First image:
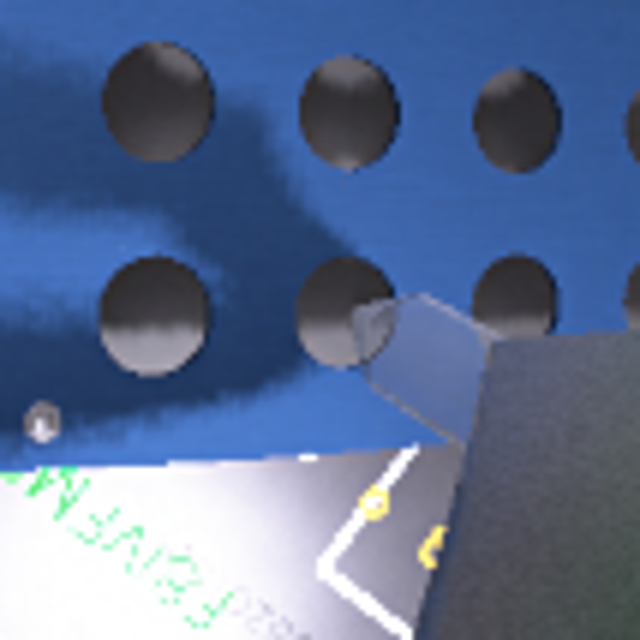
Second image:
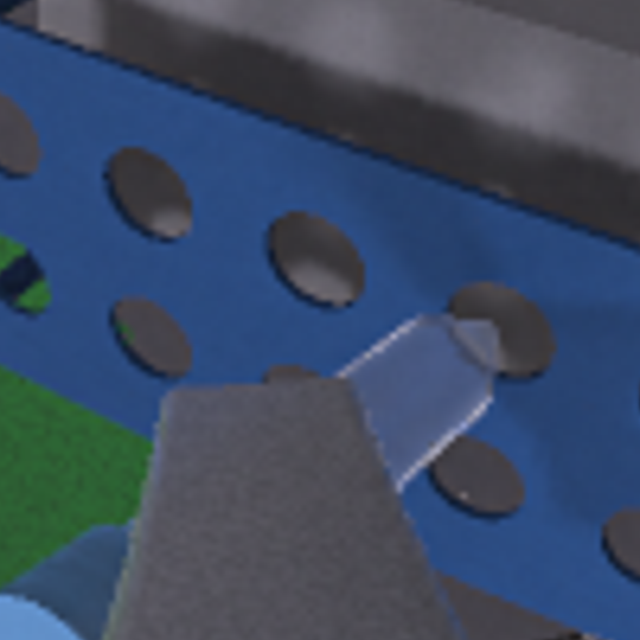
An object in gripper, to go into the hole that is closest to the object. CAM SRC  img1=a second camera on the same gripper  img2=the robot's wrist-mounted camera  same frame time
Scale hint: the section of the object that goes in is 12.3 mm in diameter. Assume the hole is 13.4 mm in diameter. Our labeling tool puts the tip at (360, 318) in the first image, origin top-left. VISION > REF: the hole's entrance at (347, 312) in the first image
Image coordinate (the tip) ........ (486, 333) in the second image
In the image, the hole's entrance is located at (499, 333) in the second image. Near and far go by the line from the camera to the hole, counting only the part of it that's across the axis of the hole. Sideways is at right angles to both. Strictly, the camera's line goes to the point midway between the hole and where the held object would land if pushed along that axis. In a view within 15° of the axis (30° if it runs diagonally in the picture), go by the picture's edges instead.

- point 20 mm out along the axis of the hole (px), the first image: (428, 330)
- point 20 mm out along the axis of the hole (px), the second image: (419, 443)
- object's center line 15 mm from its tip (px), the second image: (421, 386)
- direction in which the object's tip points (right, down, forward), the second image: [0.53, -0.21, 0.82]
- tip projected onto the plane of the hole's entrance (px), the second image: (491, 326)
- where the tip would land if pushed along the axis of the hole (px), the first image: (355, 317)

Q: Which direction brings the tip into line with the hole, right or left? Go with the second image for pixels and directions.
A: right

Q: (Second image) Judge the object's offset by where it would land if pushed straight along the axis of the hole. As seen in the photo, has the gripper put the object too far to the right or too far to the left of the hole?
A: It has put it too far to the left.

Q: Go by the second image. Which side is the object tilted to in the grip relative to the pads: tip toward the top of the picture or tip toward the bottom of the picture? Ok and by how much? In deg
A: 0.0 degrees

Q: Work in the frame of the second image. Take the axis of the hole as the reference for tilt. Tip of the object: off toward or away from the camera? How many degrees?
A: Away, 9.9°

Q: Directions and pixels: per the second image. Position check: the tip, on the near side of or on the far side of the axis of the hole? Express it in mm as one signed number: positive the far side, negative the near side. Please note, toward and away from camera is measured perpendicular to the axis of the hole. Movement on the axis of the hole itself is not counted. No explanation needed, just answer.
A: -0.2

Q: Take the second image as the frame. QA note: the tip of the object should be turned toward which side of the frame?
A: Left

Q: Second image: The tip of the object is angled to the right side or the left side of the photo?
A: It is angled to the right side.

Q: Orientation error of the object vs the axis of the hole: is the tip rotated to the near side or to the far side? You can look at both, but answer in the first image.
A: near side

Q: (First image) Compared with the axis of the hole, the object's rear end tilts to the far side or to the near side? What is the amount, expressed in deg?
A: 6.8 degrees to the far side
